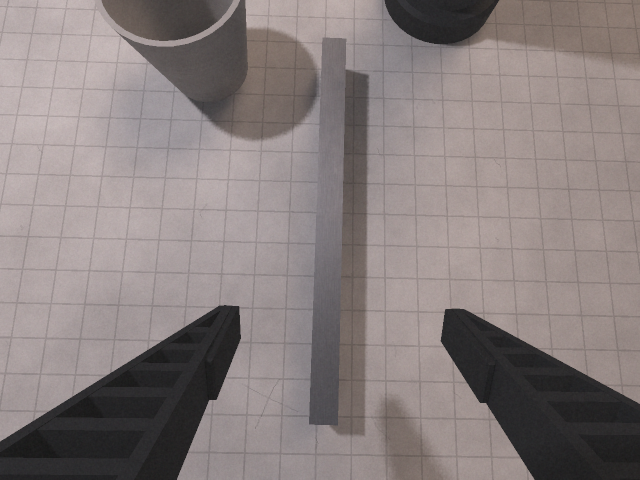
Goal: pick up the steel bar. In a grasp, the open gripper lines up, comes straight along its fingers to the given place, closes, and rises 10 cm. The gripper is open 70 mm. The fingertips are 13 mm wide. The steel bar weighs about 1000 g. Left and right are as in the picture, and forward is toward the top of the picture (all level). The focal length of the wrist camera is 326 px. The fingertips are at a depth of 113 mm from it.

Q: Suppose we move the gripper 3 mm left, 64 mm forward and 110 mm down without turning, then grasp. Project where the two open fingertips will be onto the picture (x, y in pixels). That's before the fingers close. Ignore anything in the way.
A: (274, 215) and (372, 216)

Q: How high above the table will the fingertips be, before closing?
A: 7 mm

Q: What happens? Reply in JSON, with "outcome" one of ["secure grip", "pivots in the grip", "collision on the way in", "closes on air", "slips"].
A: {"outcome": "secure grip"}

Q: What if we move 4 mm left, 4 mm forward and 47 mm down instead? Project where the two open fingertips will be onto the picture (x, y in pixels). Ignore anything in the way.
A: (254, 304) and (396, 306)

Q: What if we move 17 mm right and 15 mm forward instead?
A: (289, 278) and (486, 281)

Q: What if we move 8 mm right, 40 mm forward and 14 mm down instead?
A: (272, 218) and (443, 221)
